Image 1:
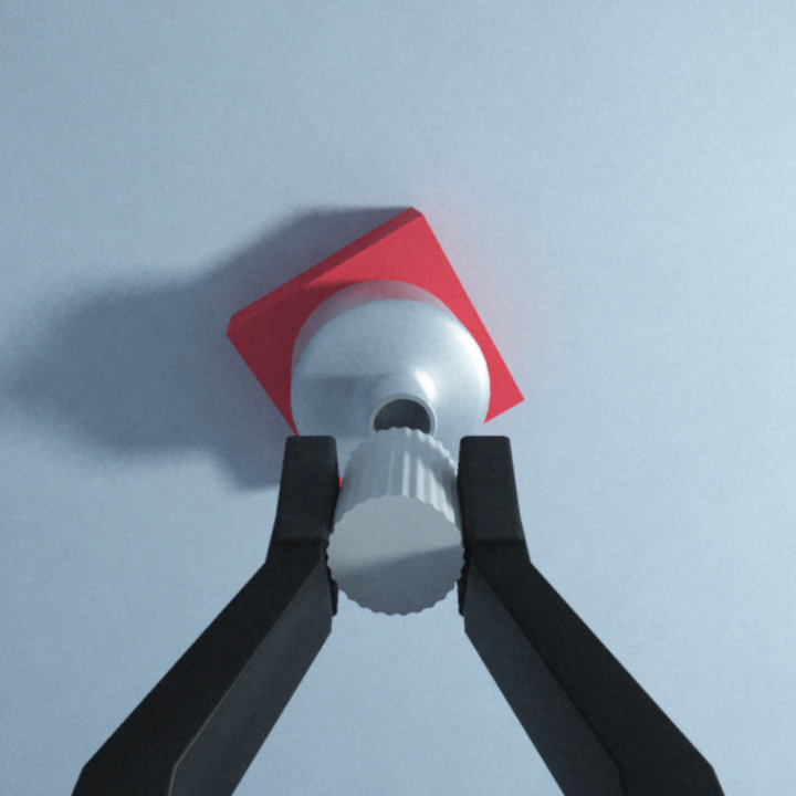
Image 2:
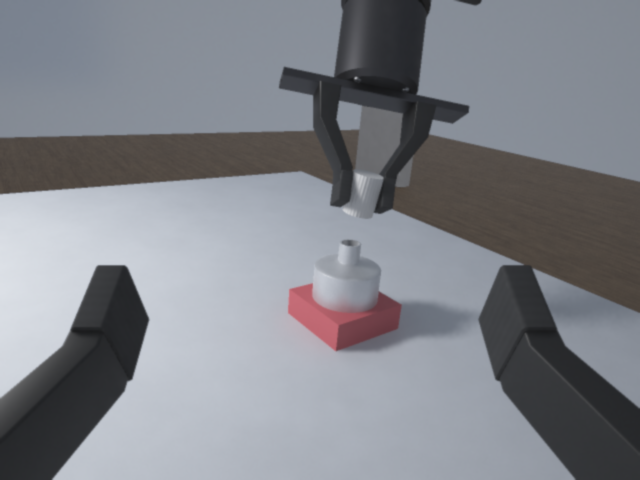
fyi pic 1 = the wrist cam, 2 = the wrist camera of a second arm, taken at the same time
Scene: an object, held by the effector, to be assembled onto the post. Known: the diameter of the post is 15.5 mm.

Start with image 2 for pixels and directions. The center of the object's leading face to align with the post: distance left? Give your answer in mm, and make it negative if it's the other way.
2.6

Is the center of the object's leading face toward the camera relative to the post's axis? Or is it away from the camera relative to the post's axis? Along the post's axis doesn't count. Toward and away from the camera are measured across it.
away

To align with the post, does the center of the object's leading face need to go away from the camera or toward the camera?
toward

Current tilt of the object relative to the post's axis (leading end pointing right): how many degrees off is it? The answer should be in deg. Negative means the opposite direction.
-9

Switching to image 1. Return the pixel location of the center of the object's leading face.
(400, 479)

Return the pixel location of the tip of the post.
(402, 426)

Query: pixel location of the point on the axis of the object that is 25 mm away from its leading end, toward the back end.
(396, 545)

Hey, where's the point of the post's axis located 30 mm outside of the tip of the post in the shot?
(424, 486)

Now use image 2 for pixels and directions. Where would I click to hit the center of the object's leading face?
(357, 213)

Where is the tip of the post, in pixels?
(350, 242)

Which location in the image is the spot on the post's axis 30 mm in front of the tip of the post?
(354, 202)

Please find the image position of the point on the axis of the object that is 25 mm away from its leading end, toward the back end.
(367, 179)

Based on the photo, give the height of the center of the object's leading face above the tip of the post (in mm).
21.8 mm

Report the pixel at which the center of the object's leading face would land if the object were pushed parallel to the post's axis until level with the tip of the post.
(354, 241)

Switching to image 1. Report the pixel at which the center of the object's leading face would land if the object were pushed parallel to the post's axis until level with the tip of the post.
(387, 436)

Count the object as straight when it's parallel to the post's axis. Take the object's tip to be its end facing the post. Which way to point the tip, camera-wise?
Toward the camera.

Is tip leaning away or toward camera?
away
